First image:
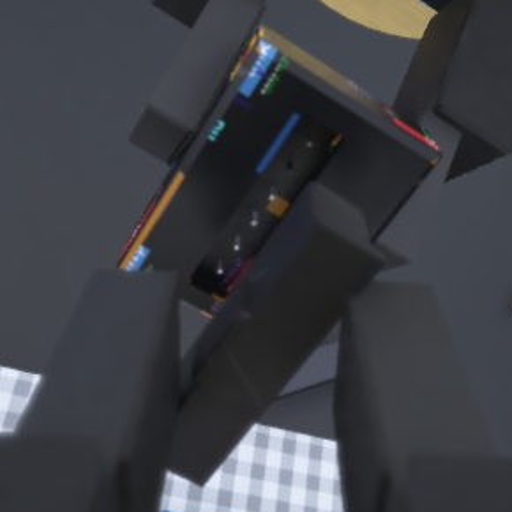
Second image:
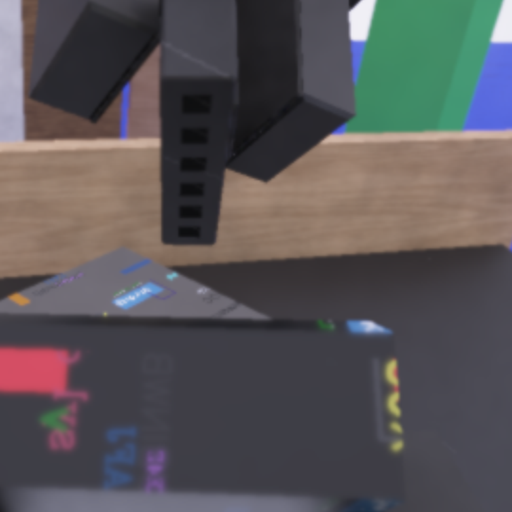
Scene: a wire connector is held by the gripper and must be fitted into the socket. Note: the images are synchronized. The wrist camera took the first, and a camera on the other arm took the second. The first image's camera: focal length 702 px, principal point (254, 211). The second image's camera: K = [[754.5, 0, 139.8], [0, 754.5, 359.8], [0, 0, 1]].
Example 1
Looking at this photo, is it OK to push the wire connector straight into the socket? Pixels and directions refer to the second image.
Yes. It's lined up and straight, so guide it straight in.
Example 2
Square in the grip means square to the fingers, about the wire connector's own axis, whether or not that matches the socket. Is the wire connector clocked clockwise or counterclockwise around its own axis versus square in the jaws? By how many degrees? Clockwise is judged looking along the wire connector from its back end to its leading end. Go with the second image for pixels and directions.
30 degrees clockwise
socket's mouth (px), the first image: (262, 214)
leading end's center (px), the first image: (257, 302)
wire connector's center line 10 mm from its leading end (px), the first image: (256, 344)
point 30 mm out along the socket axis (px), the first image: (257, 303)
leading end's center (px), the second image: (192, 177)
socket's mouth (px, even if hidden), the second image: (188, 393)
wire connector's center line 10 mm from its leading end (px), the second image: (192, 114)
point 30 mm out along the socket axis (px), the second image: (192, 176)
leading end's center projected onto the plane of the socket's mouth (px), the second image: (188, 393)
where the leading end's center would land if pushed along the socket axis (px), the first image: (262, 214)
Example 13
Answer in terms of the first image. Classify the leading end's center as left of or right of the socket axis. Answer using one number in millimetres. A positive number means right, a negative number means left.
0.0
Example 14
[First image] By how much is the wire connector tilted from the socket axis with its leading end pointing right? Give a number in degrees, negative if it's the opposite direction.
-1
